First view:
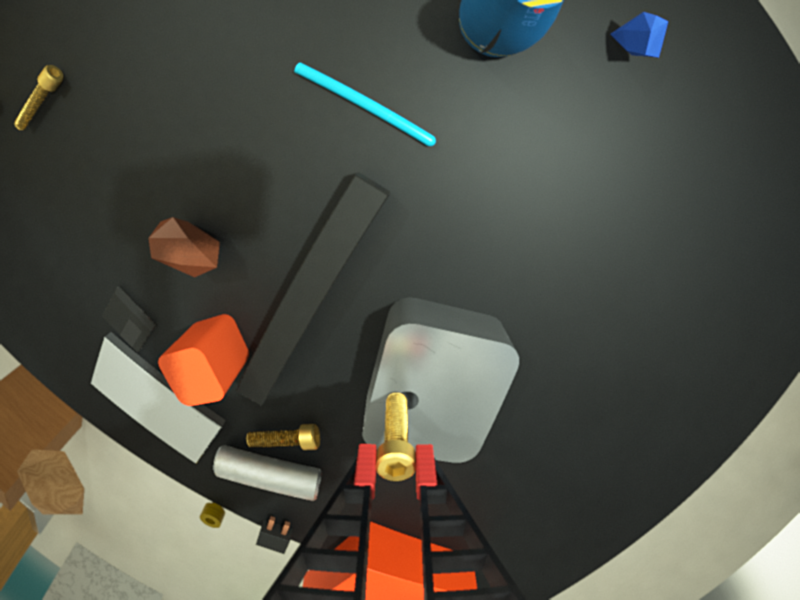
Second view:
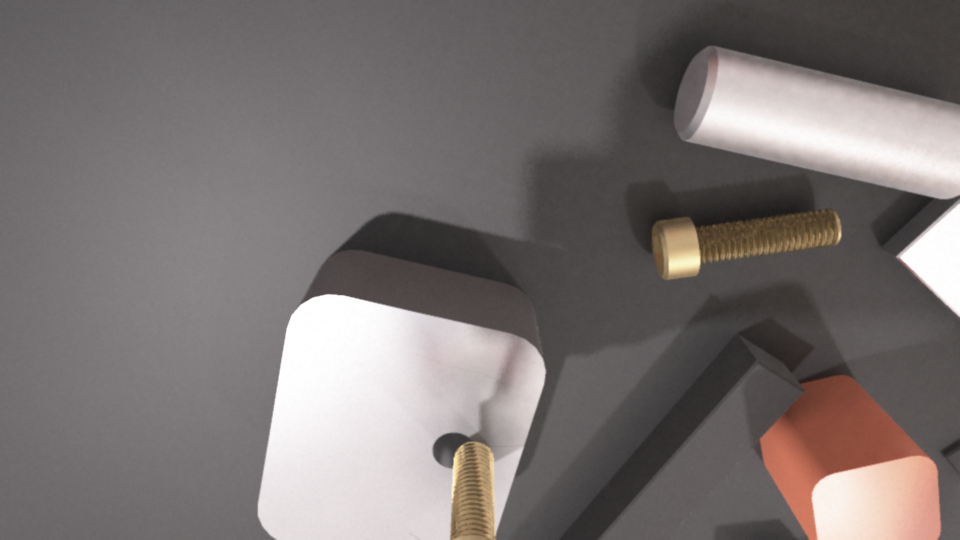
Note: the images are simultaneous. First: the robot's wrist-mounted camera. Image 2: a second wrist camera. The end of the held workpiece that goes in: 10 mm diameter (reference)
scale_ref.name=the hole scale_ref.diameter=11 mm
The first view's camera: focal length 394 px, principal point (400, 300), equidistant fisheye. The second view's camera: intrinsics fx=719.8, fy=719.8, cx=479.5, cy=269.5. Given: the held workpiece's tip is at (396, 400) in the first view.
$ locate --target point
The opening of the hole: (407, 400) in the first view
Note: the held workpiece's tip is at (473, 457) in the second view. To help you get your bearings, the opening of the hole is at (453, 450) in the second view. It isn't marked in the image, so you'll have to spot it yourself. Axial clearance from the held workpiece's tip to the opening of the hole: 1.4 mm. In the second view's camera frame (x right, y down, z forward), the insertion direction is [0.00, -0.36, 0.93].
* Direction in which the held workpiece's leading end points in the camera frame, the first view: [0.00, -0.37, 0.93]
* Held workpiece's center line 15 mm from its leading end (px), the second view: (473, 496)
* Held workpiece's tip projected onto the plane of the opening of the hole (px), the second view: (473, 453)

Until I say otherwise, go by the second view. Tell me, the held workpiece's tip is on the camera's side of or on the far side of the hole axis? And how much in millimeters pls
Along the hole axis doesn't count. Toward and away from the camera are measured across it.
0.7 mm to the far side

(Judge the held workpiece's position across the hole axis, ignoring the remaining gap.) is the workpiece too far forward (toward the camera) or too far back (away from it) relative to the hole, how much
too far back, 0.7 mm

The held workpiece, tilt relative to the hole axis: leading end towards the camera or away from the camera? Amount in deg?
0 degrees
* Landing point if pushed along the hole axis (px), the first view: (396, 399)
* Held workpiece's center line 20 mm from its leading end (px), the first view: (396, 427)

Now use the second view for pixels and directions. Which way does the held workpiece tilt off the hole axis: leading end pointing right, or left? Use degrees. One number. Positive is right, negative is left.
0
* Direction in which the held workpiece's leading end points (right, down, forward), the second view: [0.00, -0.37, 0.93]

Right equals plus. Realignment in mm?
-5.1 mm

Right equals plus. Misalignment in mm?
5.1 mm
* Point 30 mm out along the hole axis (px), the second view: (449, 534)
